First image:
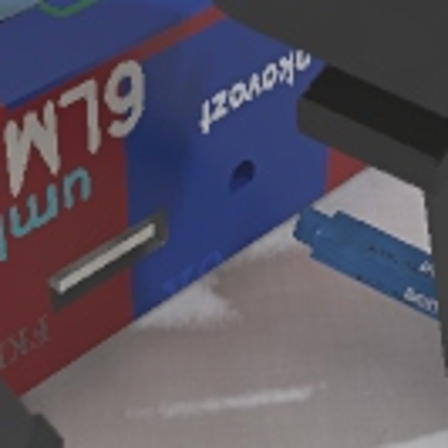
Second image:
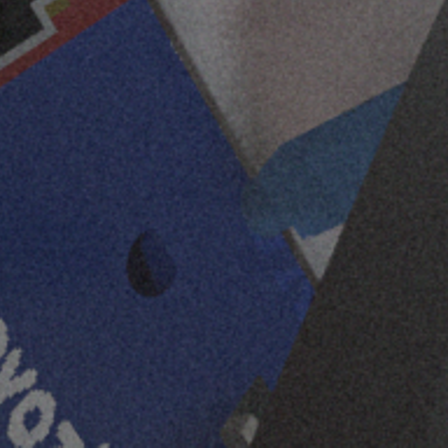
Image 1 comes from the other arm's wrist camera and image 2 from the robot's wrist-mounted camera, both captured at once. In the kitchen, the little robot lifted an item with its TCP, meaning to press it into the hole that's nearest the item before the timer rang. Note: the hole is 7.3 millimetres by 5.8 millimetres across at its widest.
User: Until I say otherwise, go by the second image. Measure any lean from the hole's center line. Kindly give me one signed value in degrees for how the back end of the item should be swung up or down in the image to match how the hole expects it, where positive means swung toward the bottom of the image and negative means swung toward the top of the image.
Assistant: +9.8°
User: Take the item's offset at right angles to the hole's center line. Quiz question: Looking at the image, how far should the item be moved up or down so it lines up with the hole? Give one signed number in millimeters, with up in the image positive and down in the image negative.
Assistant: -3.2 mm
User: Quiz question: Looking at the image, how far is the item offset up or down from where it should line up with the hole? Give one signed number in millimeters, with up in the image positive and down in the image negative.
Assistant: +3.2 mm
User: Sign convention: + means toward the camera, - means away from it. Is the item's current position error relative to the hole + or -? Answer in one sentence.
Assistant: The error is -.
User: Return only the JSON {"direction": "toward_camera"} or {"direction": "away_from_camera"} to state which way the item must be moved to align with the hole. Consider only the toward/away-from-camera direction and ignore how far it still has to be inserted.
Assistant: {"direction": "toward_camera"}
